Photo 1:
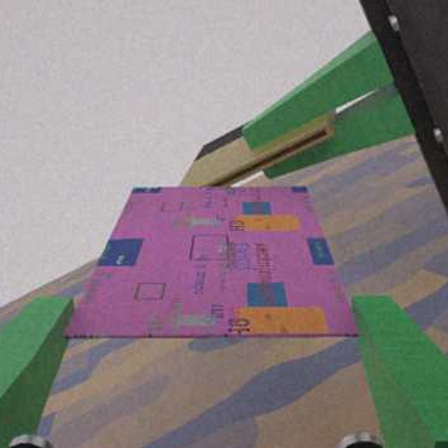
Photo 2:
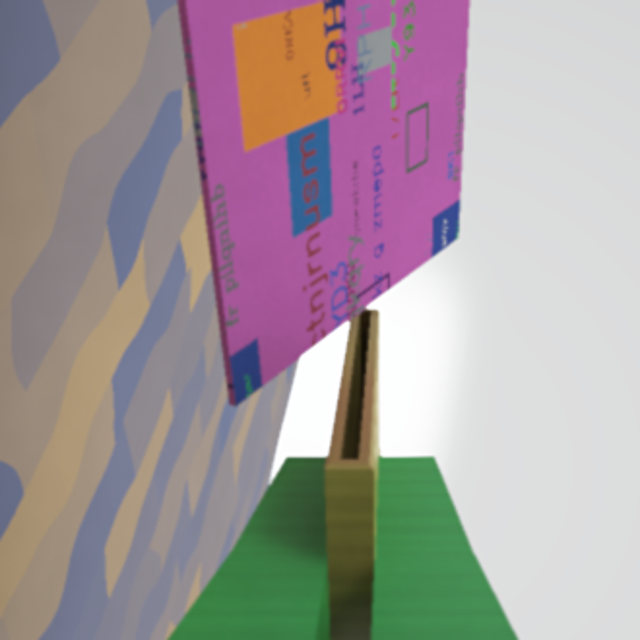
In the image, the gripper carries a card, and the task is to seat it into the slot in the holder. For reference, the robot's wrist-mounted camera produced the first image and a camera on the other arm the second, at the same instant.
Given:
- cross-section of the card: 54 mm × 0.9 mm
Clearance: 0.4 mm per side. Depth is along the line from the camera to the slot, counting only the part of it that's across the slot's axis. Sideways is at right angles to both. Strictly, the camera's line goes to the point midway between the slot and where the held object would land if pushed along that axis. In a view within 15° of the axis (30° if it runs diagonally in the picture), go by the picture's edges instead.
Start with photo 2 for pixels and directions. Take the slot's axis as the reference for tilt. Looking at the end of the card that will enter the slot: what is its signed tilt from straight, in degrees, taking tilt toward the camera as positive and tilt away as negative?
-12°

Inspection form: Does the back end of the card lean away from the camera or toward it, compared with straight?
The back end leans 12° toward the camera.

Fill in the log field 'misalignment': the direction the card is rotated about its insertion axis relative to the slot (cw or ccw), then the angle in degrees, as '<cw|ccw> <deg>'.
cw 30

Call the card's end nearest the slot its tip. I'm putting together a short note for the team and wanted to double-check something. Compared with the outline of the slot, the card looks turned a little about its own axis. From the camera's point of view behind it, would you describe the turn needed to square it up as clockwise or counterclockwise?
Counterclockwise

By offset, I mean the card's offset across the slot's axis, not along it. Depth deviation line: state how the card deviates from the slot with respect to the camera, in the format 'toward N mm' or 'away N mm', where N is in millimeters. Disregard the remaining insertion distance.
away 8.6 mm

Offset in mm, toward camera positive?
-8.6 mm
